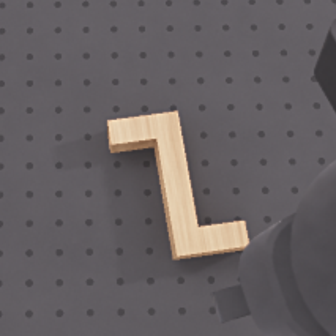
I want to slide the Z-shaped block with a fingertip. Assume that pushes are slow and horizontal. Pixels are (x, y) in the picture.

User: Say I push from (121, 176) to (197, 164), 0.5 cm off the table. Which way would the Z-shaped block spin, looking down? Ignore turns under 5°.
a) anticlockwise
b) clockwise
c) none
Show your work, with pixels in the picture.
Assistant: In the picture, it goes mostly right.
The center of mass is at (175, 185).
The push's line passes above the center of mass.
Pushing right, above the center of mass, turns it clockwise.
Answer: b
